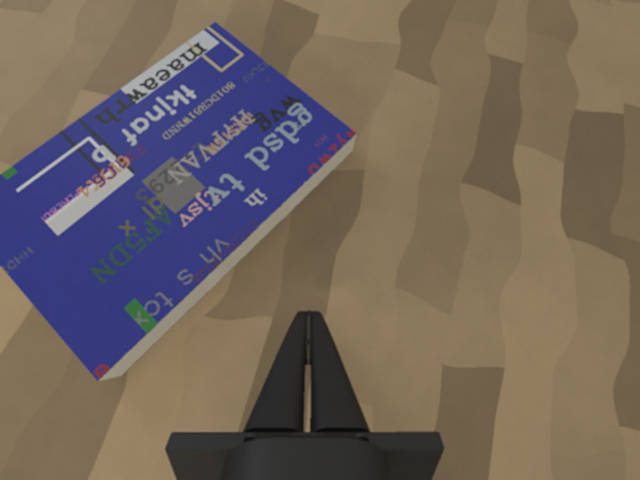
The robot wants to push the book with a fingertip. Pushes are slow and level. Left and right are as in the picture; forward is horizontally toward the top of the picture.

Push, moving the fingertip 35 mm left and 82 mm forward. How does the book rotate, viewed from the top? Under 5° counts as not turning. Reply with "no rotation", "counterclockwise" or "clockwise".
counterclockwise

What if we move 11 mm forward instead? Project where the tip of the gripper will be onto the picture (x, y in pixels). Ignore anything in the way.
(309, 292)

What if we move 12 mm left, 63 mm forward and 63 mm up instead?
(282, 145)

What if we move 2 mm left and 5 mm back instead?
(305, 322)

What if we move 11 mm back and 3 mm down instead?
(308, 335)

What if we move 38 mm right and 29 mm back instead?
(381, 369)

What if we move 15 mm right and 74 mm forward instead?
(335, 189)
